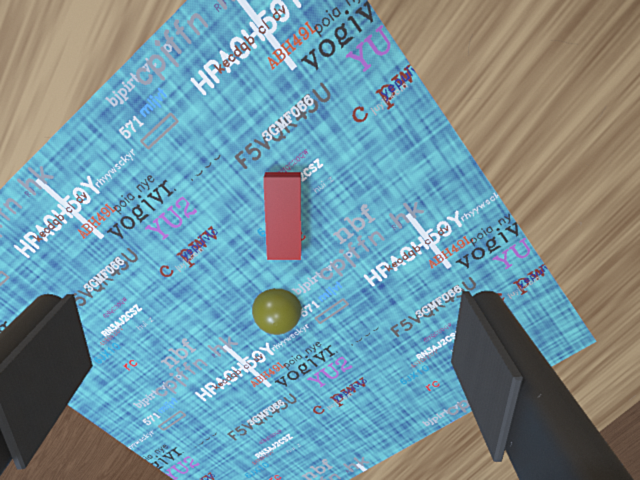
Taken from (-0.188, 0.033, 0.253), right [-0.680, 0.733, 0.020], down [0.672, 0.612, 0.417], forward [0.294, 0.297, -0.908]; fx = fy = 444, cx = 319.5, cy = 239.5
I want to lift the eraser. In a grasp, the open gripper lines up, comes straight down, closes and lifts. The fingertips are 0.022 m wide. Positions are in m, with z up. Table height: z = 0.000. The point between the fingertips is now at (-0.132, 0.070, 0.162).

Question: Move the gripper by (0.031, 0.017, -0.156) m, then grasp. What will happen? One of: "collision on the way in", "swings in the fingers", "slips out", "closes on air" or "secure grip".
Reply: secure grip

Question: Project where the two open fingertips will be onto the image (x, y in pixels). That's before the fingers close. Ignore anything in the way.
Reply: (203, 219) and (357, 219)

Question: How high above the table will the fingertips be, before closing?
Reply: 0.005 m

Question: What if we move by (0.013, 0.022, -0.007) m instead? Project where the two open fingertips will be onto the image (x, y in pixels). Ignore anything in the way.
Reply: (140, 388) and (462, 384)

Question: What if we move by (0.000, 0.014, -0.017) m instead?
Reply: (154, 322) and (469, 320)

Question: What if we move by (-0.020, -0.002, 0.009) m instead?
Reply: (106, 292) and (531, 288)

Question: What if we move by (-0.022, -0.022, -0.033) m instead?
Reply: (108, 170) and (431, 169)

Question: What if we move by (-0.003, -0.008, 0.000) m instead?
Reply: (63, 304) and (446, 301)

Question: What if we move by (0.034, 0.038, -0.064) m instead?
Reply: (190, 338) and (406, 336)

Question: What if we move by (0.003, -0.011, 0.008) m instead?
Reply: (16, 331) and (422, 328)

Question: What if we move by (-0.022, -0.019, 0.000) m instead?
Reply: (58, 222) and (475, 220)
